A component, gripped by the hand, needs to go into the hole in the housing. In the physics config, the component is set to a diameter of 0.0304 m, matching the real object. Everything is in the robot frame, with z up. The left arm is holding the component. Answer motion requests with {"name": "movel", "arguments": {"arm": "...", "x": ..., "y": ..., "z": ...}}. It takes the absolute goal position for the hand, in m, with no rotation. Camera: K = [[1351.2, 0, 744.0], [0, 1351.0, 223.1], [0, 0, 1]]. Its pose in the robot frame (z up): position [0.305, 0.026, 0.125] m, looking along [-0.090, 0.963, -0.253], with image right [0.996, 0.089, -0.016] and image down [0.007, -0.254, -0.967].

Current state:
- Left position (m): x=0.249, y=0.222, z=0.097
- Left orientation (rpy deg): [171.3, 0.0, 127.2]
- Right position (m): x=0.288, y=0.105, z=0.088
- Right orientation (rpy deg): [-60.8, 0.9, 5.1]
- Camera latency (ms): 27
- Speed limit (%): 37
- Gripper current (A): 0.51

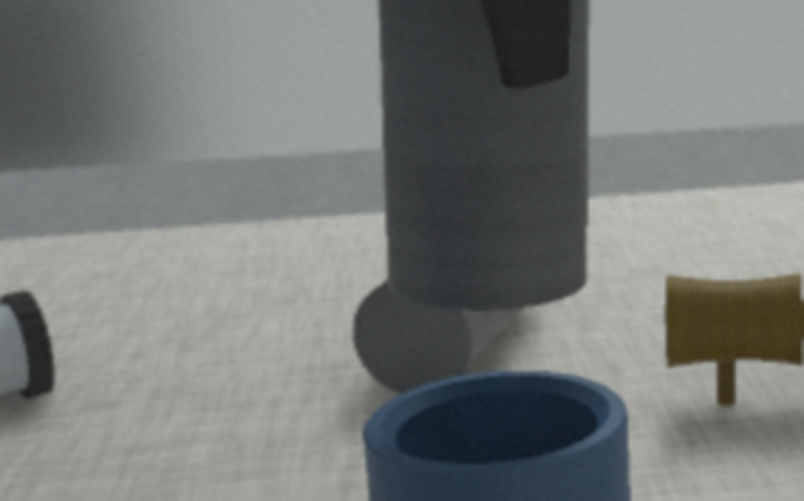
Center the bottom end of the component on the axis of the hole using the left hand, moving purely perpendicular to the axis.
{"name": "movel", "arguments": {"arm": "left", "x": 0.251, "y": 0.215, "z": 0.097}}

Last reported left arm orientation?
[171.3, 0.0, 127.2]
